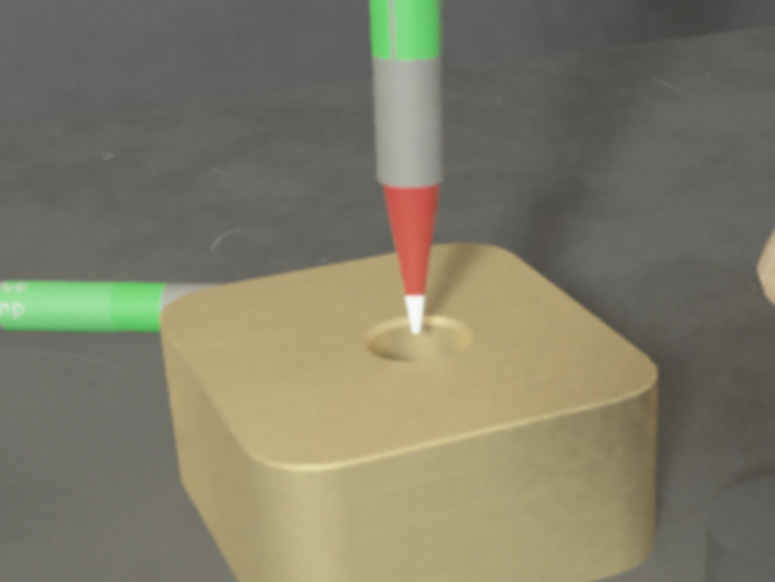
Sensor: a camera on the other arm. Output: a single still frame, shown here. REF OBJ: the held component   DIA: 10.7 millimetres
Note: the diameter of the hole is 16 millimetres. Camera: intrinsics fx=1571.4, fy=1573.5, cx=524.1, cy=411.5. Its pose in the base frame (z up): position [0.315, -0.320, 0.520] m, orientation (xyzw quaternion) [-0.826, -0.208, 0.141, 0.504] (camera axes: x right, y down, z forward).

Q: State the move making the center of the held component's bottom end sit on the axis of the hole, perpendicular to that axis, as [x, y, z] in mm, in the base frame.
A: [0.2, 0.1, 0.0]

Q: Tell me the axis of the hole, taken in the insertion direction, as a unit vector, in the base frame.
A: [0.00, 0.00, -1.00]

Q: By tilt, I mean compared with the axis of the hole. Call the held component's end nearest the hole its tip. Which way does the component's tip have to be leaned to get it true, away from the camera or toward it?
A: Away

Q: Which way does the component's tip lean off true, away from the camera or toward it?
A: Toward

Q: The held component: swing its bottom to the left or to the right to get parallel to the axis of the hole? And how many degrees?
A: 2° right

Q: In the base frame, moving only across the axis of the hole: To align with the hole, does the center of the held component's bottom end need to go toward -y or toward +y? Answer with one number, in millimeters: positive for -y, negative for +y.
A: -0.1

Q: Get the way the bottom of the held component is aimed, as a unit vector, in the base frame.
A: [0.02, -0.07, -1.00]
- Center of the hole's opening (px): (417, 338)
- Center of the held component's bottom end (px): (416, 331)
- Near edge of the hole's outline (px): (419, 358)
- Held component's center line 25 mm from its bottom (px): (411, 179)
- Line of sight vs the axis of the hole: 66°
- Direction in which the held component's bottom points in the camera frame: [0.00, 0.92, 0.39]
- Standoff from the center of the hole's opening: 1.3 mm
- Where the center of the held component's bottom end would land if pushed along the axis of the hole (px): (416, 338)
